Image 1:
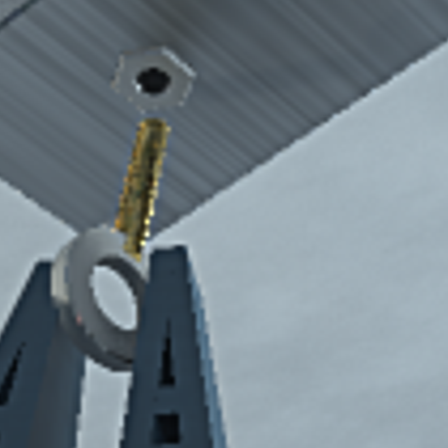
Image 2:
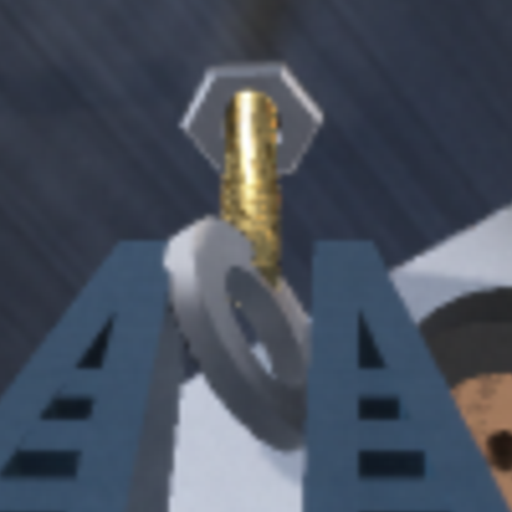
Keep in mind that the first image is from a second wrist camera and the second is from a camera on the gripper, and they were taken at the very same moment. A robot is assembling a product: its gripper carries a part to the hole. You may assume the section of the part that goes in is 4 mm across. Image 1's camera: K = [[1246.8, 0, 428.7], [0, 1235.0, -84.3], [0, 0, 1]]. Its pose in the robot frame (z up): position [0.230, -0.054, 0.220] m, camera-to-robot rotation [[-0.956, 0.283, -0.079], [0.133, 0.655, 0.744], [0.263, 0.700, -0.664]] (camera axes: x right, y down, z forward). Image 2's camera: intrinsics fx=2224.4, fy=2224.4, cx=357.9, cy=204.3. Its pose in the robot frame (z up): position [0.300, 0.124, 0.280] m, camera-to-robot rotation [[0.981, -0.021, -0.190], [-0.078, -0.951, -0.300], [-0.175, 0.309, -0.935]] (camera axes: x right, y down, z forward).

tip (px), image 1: (153, 128)
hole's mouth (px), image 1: (153, 82)
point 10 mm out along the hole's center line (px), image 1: (144, 133)
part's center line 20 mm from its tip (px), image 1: (127, 243)
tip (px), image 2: (251, 111)
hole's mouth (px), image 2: (252, 125)
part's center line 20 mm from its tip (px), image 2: (250, 263)
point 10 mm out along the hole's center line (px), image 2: (246, 195)
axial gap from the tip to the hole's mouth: 0.46 cm
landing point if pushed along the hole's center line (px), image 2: (253, 80)
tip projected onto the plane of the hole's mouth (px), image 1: (157, 105)

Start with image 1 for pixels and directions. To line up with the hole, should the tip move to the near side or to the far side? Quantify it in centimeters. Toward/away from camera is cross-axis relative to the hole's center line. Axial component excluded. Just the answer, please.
0.39 cm to the near side

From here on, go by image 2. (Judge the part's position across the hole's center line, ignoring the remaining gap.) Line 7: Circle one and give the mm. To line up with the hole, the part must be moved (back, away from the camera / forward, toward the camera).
Back, away from the camera, 4.0 mm

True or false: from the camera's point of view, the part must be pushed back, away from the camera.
True
